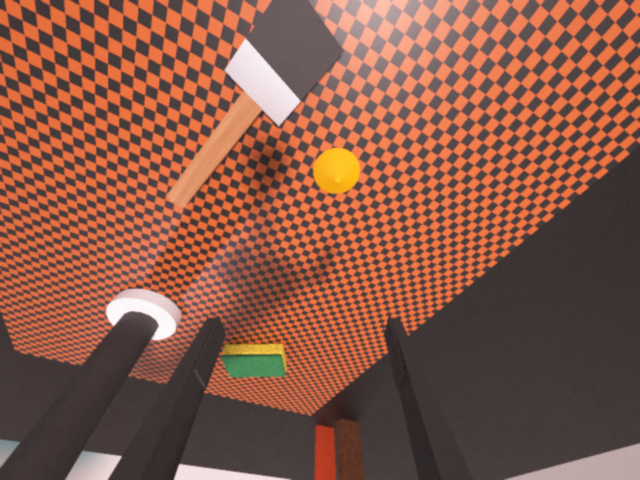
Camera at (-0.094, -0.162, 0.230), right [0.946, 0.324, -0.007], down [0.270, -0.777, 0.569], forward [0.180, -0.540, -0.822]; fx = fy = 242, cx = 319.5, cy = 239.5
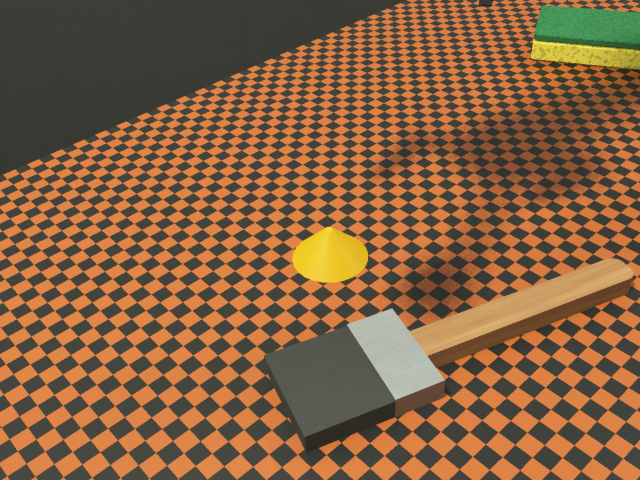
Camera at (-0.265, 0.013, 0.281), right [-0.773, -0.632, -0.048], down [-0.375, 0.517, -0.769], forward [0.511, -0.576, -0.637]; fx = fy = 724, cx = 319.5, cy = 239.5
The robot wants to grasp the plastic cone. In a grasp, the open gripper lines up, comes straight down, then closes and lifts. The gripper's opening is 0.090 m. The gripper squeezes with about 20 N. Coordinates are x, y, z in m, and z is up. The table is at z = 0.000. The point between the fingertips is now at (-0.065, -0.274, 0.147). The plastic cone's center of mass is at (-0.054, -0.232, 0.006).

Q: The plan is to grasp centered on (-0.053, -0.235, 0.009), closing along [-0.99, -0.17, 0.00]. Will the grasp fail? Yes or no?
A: Yes
